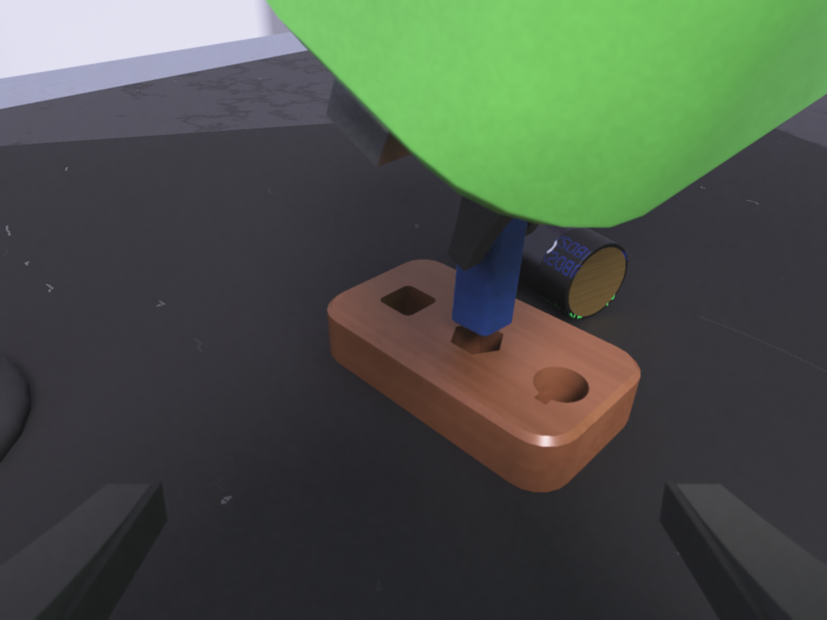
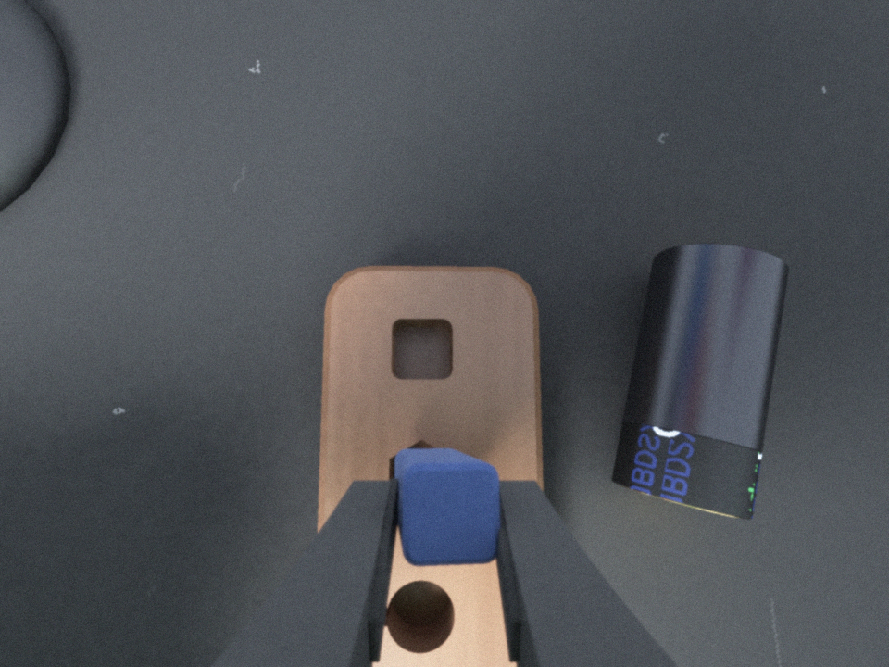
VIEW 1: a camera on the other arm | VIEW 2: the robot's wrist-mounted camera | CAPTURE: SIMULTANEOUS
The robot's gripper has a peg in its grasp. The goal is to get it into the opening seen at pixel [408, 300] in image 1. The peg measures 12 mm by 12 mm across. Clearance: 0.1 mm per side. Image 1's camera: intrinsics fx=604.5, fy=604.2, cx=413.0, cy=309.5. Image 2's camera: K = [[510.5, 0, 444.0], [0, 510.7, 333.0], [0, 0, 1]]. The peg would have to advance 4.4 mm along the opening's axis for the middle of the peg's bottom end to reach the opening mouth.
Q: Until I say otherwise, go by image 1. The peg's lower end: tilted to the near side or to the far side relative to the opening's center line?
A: near side
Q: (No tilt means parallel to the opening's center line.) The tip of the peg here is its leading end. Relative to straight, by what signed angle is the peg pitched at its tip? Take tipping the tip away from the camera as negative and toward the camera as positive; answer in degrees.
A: +4.8°
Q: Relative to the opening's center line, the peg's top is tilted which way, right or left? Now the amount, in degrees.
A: 2.1° right
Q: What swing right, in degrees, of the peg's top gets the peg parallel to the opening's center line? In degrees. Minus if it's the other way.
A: -2.1
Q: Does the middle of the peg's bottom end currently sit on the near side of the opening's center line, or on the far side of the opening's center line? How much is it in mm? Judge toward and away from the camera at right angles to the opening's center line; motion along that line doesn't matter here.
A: 16 mm to the near side
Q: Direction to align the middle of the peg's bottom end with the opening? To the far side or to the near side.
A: far side
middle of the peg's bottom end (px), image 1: [481, 322]
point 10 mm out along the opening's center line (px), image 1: [408, 269]
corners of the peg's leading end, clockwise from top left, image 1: [452, 321], [478, 308], [510, 323], [484, 337]
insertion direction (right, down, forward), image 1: [-0.01, 0.84, 0.55]
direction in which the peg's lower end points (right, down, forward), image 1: [-0.06, 0.88, 0.48]
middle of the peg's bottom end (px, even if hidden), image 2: [427, 481]
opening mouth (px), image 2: [422, 348]
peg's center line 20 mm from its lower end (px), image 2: [439, 497]
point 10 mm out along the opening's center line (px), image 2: [421, 342]
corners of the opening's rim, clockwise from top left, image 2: [392, 318], [452, 318], [452, 379], [391, 379]
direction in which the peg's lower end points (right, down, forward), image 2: [-0.13, 0.16, 0.98]
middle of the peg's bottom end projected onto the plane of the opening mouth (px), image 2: [427, 478]
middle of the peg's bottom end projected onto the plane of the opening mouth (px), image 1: [480, 336]
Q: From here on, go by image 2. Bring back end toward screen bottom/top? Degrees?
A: Toward screen bottom, 1.6°
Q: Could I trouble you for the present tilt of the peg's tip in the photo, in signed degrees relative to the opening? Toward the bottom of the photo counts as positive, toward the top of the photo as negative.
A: +1.6°
